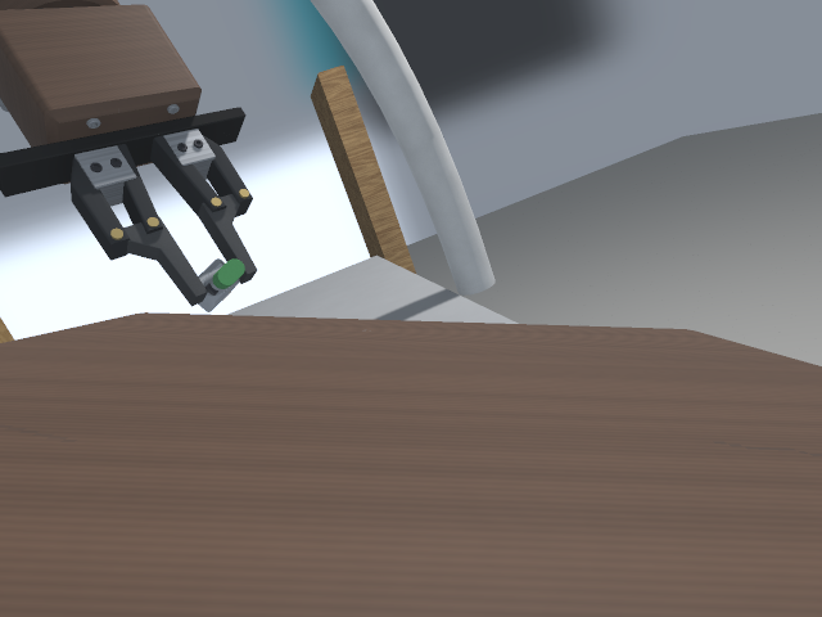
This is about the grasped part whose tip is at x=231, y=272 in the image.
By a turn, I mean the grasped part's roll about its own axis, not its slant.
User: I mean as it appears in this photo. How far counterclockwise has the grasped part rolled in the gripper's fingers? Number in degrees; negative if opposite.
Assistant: 20
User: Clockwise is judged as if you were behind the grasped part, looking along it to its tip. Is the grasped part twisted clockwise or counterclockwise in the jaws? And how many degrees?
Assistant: Clockwise, 20°
